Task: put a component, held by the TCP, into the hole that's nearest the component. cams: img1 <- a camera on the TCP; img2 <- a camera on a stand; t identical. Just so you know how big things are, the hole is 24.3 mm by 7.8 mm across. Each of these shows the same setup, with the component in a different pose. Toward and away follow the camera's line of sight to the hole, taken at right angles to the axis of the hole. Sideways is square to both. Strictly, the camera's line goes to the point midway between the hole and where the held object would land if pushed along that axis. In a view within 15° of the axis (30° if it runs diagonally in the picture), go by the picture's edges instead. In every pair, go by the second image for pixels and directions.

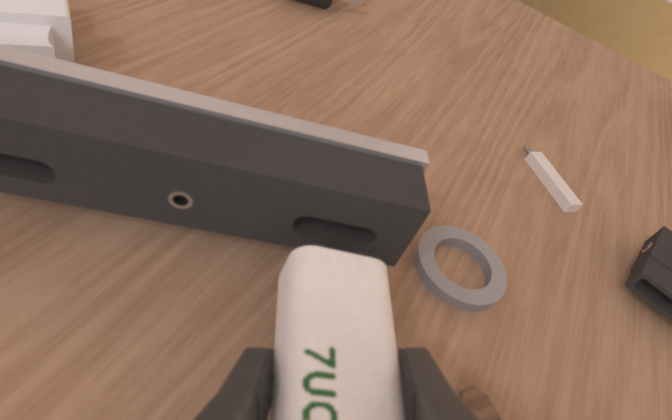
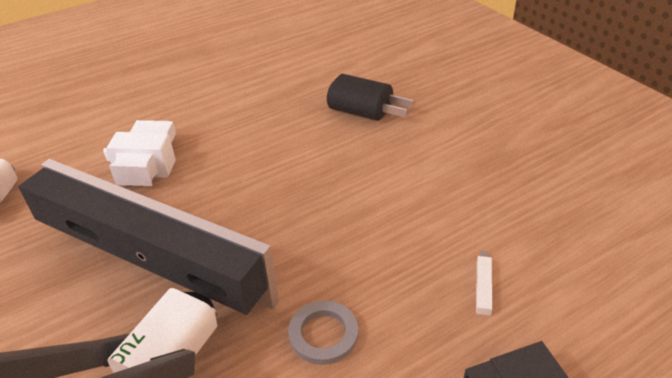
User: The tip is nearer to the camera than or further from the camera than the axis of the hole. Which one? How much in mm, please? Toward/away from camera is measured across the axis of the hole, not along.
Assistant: 3 mm further
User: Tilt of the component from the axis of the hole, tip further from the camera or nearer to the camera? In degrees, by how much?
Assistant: 1 degree further
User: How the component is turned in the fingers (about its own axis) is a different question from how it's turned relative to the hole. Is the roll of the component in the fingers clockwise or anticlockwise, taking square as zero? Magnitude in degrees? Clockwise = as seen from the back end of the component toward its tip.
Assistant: 21 degrees clockwise
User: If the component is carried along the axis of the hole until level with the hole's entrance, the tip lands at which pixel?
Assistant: x=208, y=290

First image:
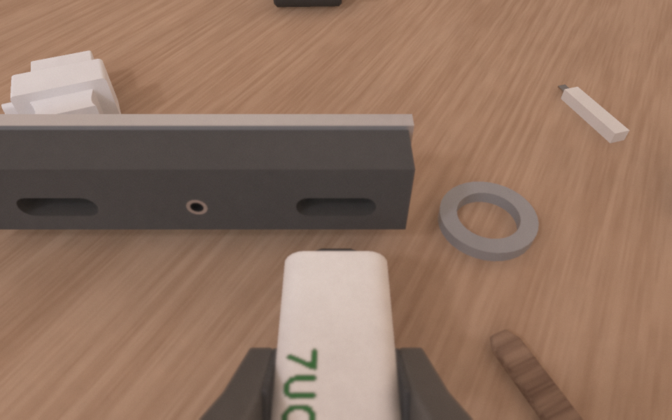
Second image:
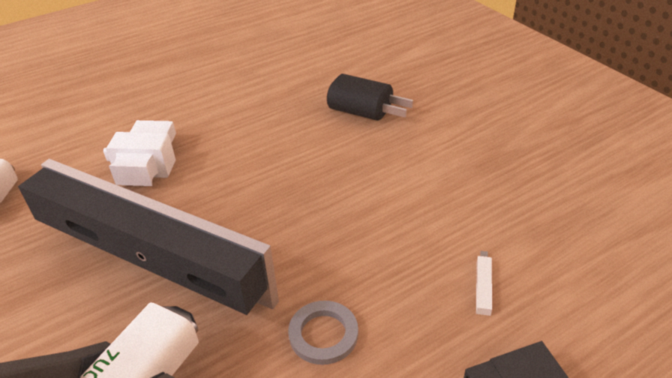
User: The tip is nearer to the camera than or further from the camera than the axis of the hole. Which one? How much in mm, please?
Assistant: 0 mm
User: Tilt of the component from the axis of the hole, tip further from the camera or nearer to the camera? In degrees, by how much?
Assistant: 0 degrees
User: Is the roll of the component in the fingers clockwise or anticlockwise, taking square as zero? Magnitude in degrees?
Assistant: 0 degrees
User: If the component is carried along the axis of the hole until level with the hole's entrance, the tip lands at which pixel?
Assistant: x=206, y=285

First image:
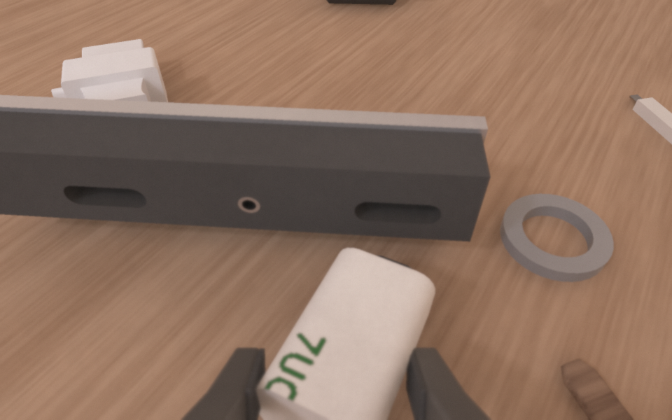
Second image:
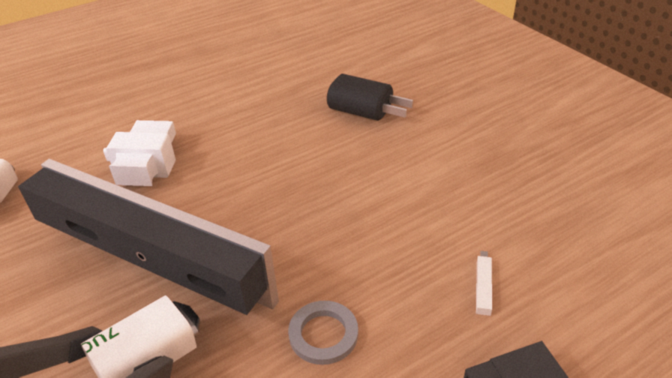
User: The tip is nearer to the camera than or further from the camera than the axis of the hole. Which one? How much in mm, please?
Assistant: 7 mm further
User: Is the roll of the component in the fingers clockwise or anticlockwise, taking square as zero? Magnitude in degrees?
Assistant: 2 degrees clockwise
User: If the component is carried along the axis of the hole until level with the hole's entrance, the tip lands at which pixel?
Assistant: x=208, y=296

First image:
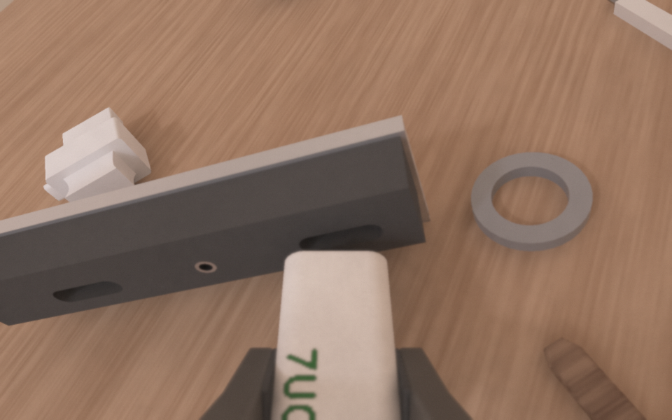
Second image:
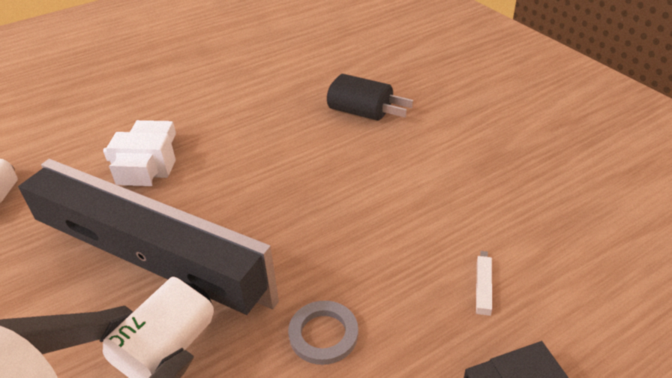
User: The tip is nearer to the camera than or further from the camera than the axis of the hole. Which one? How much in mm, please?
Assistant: 3 mm further
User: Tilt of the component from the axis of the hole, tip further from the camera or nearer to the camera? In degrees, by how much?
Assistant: 5 degrees further
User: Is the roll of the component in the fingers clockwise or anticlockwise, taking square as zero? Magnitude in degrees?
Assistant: 0 degrees
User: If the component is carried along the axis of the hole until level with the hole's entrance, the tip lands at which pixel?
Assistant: x=203, y=286

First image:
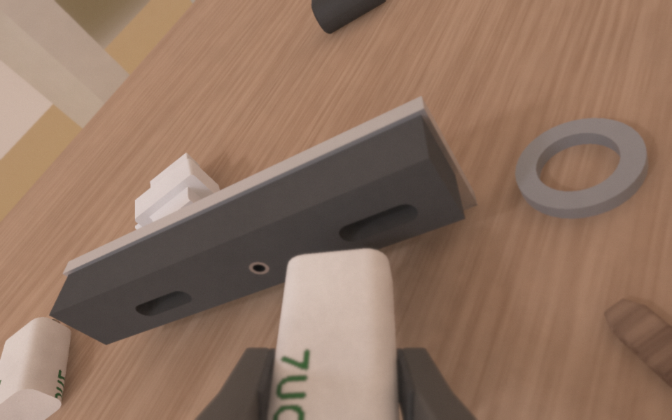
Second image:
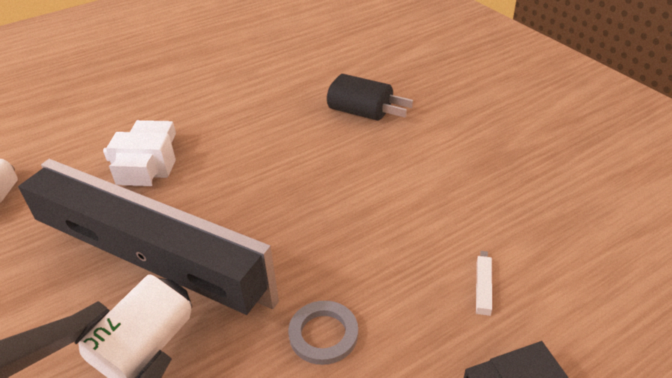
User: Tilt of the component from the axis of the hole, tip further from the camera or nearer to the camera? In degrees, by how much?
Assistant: 0 degrees
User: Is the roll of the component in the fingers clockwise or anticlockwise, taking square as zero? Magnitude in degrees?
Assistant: 11 degrees anticlockwise
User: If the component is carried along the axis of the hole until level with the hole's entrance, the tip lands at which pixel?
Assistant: x=188, y=275

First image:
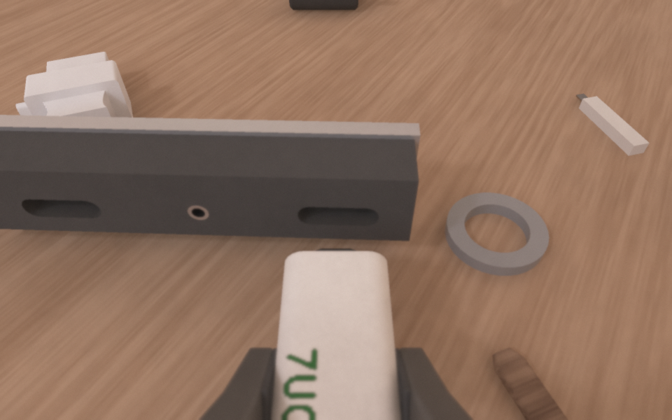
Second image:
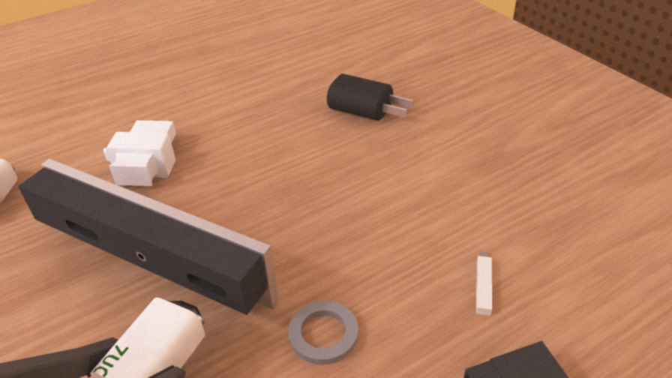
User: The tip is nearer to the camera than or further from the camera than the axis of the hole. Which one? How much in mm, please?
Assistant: 0 mm
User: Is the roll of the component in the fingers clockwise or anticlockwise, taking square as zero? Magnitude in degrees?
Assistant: 0 degrees
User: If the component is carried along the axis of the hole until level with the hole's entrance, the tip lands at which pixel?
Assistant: x=206, y=285
